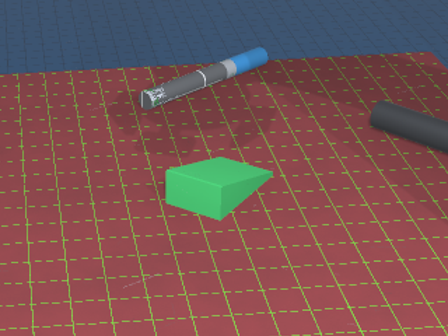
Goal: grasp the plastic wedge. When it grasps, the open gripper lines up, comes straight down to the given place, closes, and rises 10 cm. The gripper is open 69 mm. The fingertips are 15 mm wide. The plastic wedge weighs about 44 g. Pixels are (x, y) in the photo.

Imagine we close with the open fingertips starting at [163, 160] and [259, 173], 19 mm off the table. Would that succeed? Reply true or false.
false
